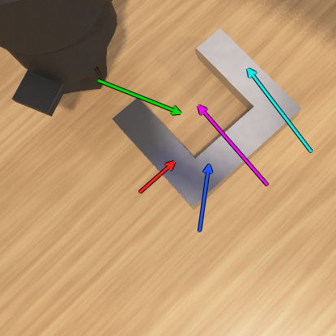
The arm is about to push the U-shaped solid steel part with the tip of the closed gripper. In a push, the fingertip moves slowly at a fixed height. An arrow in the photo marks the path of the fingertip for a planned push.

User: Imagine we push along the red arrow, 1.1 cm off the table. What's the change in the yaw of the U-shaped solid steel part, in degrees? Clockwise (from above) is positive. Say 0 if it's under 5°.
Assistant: 0
